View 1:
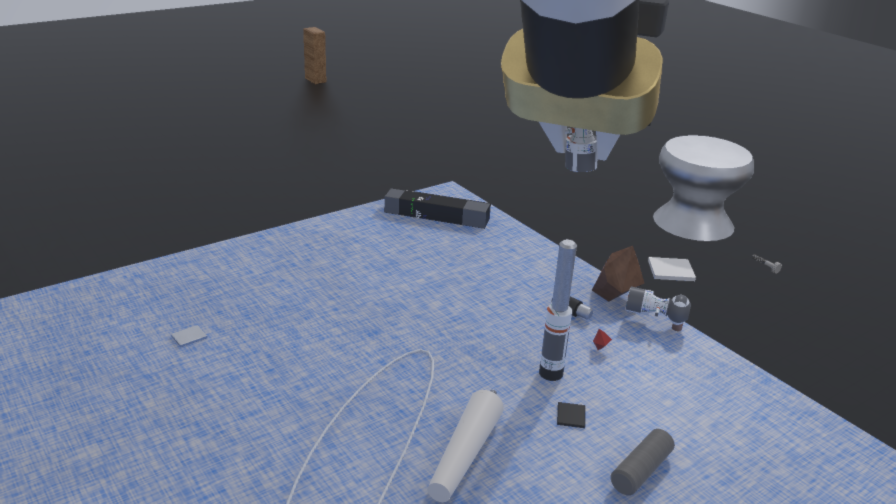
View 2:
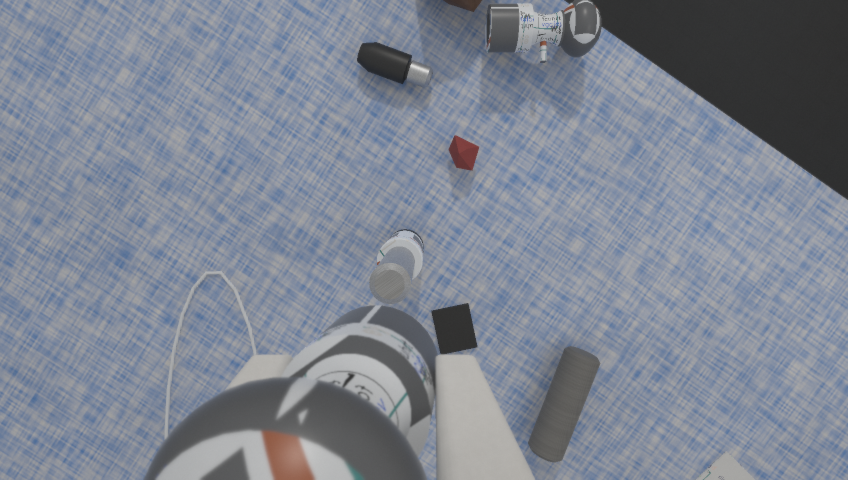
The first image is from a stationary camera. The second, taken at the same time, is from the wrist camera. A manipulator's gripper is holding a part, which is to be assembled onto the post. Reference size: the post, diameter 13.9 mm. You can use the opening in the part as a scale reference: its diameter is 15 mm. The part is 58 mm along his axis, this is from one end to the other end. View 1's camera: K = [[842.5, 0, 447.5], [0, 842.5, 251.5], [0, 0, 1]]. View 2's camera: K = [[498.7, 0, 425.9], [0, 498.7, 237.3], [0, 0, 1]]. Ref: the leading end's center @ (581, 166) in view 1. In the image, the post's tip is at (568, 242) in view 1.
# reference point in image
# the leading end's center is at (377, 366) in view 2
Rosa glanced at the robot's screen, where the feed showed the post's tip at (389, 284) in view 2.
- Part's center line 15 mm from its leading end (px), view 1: (581, 147)
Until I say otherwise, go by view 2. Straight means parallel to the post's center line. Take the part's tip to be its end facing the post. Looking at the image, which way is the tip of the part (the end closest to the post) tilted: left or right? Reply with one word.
right
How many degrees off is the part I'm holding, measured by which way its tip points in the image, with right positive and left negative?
5°
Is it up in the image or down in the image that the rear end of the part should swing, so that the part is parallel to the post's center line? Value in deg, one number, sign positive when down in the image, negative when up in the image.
0
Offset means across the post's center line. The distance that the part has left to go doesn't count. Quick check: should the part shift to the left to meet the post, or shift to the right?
It should shift to the left.
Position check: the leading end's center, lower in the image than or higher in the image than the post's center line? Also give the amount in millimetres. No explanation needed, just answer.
4.2 mm lower
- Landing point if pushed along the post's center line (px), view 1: (570, 245)
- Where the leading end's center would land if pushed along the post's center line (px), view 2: (397, 297)
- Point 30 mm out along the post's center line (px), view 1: (572, 208)
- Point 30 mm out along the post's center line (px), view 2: (381, 303)
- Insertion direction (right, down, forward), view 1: [-0.05, 0.87, 0.49]
